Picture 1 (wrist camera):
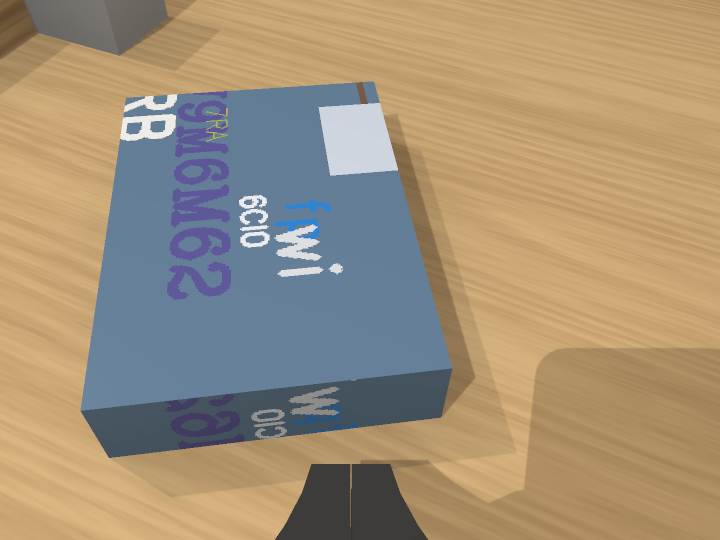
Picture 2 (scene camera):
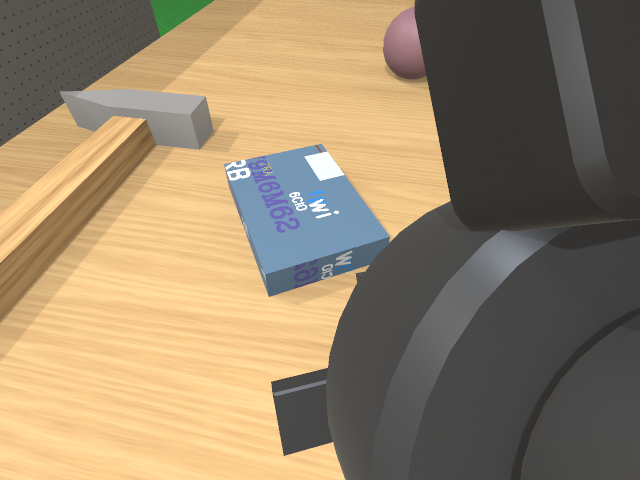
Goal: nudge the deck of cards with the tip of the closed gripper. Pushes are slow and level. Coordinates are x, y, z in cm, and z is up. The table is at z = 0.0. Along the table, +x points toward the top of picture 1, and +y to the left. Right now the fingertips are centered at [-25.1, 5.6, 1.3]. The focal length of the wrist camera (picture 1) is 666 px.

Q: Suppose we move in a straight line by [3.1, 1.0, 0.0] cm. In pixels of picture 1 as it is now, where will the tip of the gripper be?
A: [302, 355]

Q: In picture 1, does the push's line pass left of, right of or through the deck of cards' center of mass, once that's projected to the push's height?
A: Through it

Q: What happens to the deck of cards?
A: It slides along with almost no turn.
